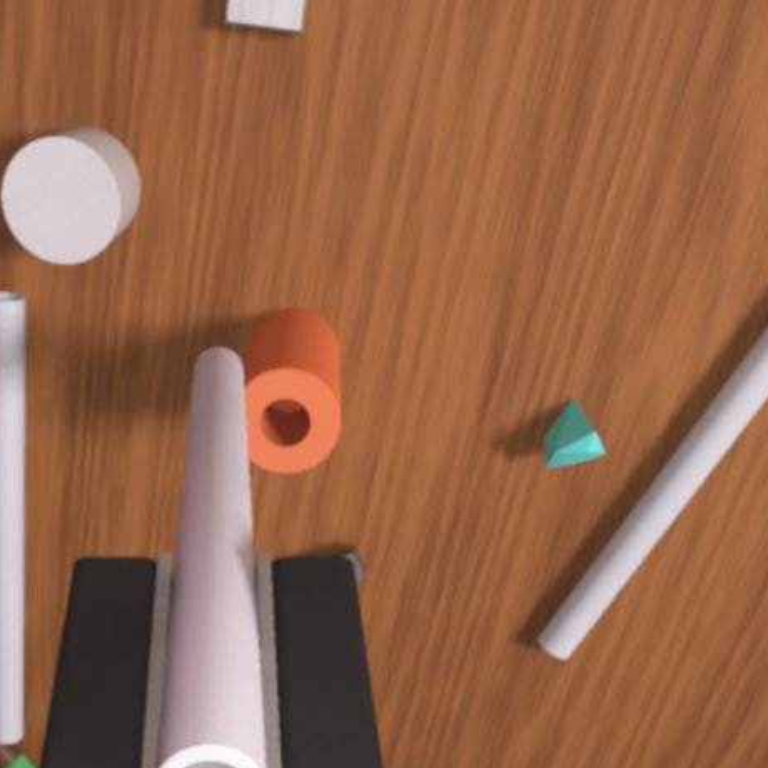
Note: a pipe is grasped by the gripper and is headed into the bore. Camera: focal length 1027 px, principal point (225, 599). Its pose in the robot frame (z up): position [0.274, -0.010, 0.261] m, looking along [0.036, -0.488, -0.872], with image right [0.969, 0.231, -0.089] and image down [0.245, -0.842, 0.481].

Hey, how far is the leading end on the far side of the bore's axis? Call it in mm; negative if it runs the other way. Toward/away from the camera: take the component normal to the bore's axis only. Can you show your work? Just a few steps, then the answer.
Leading end at (218, 371), bore at (285, 423)
Gap along the axis ≈ 2.3 mm
Pushed straight in, it lands at (219, 368)
Its miss has a component of 39.7 px nearer to the camera
Scale that way ≈ 4.64 px/mm
Offset = 39.7 / 4.64 = 8.6 mm
Answer: -8.6
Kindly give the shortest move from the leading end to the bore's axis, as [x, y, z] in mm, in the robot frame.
[16.2, -7.9, 0.0]
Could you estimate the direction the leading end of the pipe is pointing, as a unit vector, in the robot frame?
[-0.08, -0.04, -1.00]
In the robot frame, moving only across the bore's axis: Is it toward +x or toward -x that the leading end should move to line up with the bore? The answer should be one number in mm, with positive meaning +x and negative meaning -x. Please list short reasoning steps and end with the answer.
Move to the right ≈ 15.8 mm, along [1.00, 0.04, 0.00]
Move further from the camera ≈ 8.6 mm, along [0.04, -1.00, 0.00]
x: 15.8 × 1.0 + 8.6 × 0.04 = 16.1 mm
Answer: 16.1
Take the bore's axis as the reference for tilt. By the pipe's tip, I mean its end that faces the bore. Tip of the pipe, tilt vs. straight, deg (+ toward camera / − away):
-2°
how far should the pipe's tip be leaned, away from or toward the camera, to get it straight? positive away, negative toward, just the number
-2°
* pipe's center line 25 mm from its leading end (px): (218, 407)
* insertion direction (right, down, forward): [0.09, -0.48, 0.87]
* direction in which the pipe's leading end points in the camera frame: [0.00, -0.46, 0.89]
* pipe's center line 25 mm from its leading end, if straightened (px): (205, 410)
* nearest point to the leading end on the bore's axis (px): (285, 426)
